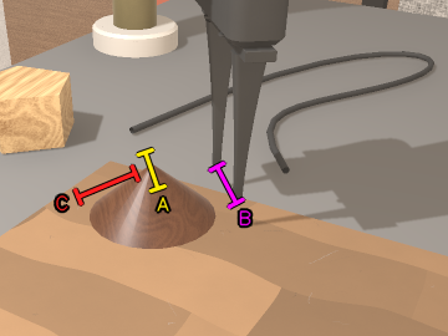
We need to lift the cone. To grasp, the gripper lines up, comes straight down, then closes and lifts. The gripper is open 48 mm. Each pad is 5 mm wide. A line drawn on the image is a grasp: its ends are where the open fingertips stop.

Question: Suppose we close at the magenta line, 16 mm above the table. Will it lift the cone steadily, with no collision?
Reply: No.
